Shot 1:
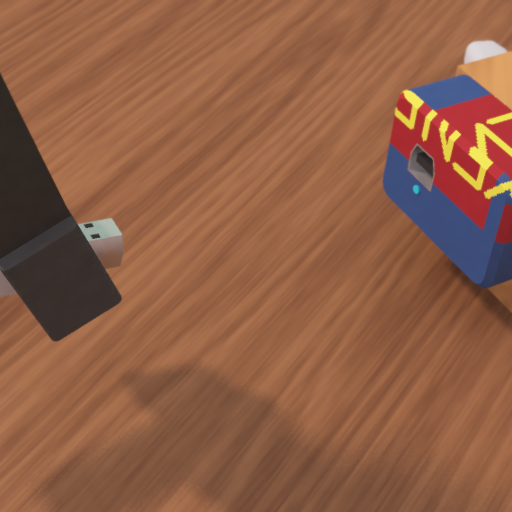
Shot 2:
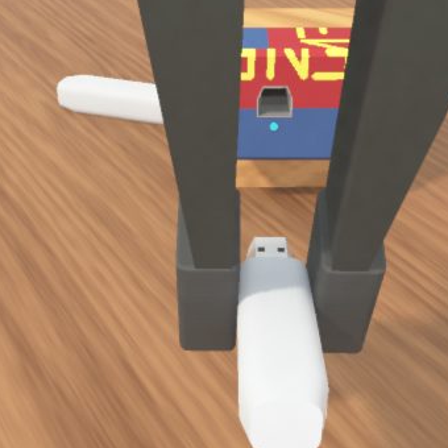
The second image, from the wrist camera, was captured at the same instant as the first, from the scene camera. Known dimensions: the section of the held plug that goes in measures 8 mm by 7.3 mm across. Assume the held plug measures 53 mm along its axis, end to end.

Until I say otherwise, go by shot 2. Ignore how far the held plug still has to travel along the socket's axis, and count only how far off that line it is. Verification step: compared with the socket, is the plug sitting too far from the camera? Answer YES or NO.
NO
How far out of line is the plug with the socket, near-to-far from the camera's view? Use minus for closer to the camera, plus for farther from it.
-1.6 mm
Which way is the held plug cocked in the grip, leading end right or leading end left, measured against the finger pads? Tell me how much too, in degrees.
0 deg
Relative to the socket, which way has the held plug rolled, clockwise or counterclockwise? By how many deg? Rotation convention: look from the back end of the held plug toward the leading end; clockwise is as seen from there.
clockwise, 1 deg
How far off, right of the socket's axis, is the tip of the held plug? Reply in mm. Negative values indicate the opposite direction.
-4.3
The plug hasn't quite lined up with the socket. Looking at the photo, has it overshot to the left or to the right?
It has overshot to the left.
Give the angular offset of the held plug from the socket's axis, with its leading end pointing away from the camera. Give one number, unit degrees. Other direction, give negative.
+8
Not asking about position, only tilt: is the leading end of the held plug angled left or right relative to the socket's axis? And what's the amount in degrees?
left, 1 deg
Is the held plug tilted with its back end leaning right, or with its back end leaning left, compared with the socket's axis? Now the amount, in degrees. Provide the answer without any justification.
right, 1 deg
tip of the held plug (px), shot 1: (115, 240)
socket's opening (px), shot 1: (422, 165)
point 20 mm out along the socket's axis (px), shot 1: (346, 189)
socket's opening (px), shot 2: (274, 102)
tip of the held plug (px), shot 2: (268, 254)
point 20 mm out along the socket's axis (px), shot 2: (278, 136)
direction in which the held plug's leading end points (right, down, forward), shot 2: [0.00, -0.46, 0.89]
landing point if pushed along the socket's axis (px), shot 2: (257, 97)
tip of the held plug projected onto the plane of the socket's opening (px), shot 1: (411, 151)
